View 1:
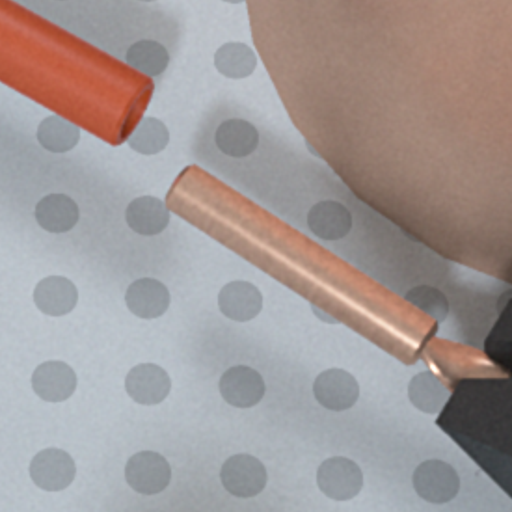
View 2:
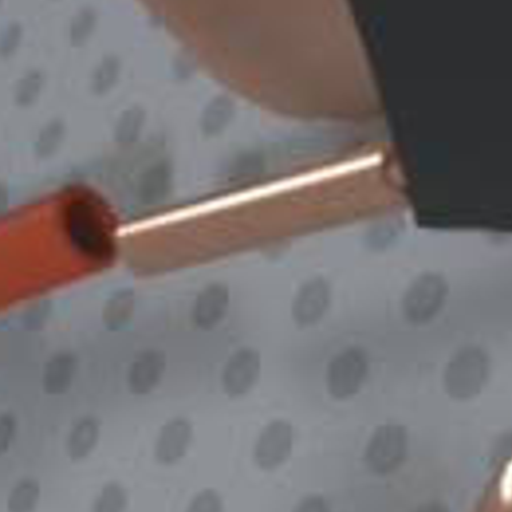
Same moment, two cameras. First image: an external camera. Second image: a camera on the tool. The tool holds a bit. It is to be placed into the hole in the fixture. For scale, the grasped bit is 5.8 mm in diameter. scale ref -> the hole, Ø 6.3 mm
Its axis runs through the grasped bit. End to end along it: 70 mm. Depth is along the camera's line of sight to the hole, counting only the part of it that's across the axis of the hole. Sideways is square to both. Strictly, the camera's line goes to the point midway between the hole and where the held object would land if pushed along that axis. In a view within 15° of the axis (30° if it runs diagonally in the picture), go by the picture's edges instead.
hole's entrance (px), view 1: (135, 113)
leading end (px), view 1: (176, 183)
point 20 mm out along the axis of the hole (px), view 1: (293, 202)
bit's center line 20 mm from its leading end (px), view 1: (332, 285)
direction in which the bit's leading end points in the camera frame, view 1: [-0.80, -0.53, 0.27]
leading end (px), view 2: (134, 248)
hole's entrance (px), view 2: (90, 226)
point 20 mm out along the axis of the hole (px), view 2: (237, 168)
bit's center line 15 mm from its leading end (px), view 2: (255, 214)
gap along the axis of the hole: 8.5 mm
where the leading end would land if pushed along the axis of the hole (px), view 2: (74, 271)
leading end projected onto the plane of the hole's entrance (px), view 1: (109, 145)
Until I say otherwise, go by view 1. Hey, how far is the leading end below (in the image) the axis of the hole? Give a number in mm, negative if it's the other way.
4.4
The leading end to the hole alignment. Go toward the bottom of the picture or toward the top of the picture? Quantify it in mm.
4.4 mm up
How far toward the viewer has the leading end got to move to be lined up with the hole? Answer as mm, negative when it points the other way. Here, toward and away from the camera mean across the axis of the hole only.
-3.4
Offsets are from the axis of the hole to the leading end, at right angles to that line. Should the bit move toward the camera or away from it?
away
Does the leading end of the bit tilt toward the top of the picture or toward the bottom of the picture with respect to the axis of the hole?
up
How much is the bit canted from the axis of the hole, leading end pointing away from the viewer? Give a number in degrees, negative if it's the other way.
-2
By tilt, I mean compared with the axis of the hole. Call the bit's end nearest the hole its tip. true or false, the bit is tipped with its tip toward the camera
true
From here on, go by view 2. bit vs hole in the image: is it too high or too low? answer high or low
low
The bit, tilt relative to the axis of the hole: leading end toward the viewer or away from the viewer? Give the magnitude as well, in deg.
1° toward
